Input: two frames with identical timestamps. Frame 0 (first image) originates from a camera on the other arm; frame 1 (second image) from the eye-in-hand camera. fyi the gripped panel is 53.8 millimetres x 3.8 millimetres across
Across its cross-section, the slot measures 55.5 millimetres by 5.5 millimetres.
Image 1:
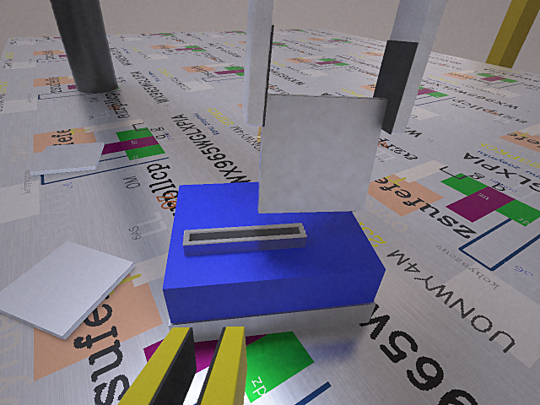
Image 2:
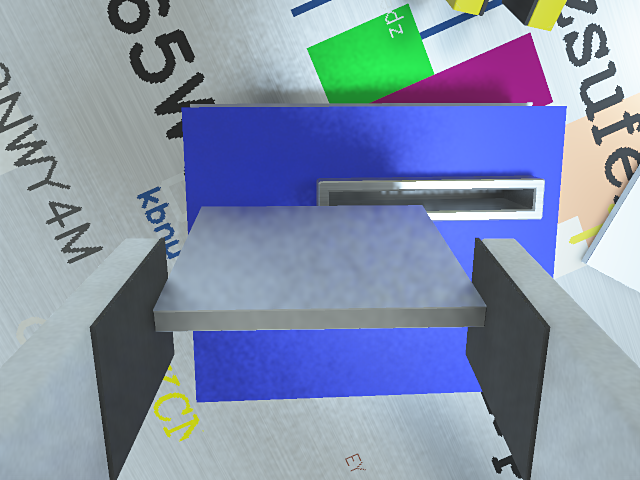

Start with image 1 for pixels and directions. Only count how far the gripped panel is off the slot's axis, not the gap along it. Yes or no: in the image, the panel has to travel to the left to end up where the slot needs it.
Yes

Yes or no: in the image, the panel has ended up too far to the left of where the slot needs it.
No

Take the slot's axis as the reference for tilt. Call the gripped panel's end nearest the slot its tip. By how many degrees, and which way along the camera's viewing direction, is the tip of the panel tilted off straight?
9° toward the camera

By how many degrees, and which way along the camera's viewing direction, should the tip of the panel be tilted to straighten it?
9° away from the camera

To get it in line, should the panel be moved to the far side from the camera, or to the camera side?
To the camera side, 7.9 mm.

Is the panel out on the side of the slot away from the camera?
Yes

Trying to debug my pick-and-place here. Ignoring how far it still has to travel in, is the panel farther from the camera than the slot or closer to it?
Farther
